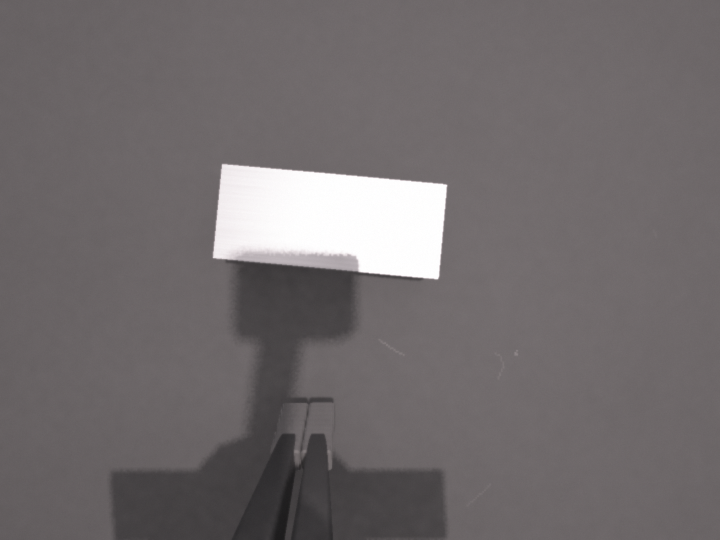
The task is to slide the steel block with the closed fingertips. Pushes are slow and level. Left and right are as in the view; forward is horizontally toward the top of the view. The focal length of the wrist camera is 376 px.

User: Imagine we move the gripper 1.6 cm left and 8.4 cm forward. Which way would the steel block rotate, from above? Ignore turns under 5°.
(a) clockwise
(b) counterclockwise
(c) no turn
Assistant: a
